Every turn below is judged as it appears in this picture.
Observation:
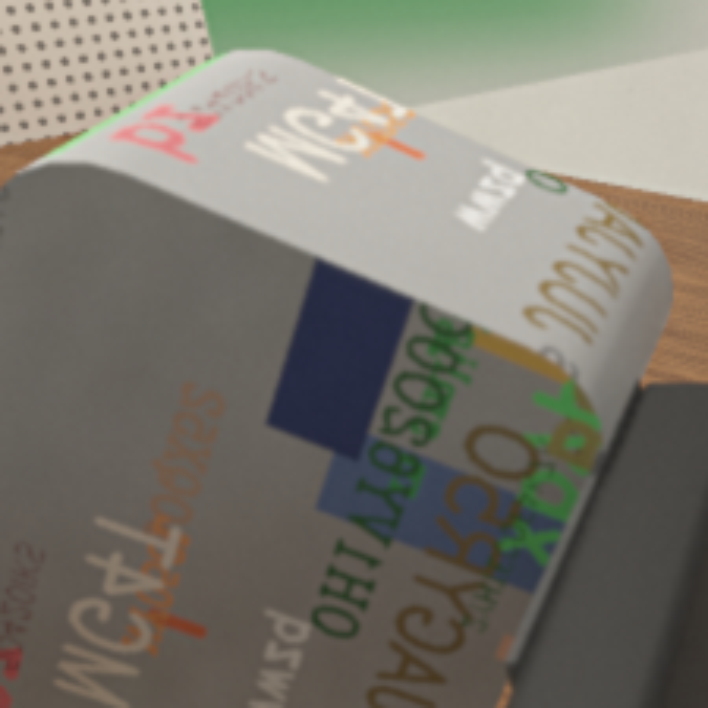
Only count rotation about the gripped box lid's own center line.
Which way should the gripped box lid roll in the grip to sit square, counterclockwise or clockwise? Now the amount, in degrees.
counterclockwise, 28.2 degrees
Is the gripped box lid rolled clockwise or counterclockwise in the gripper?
clockwise
